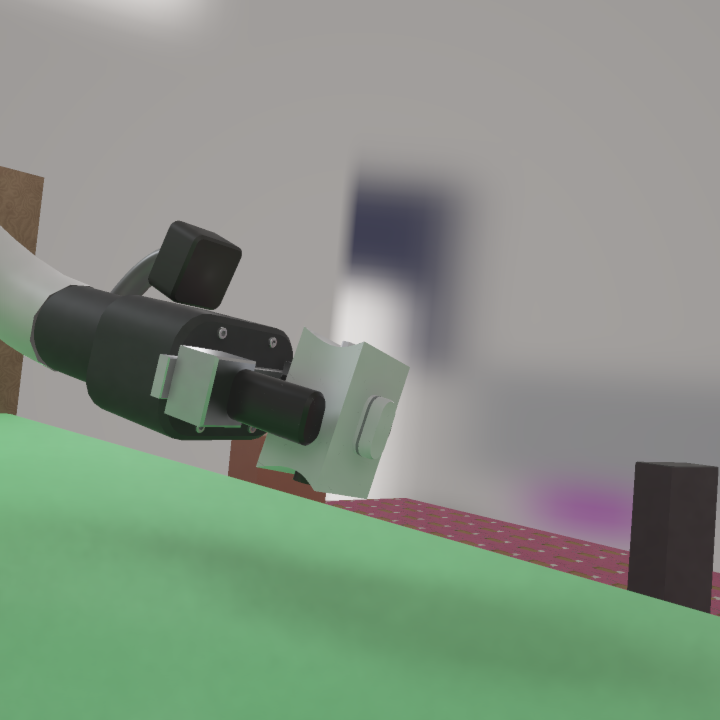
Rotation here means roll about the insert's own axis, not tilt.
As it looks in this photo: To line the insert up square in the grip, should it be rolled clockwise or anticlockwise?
Anticlockwise
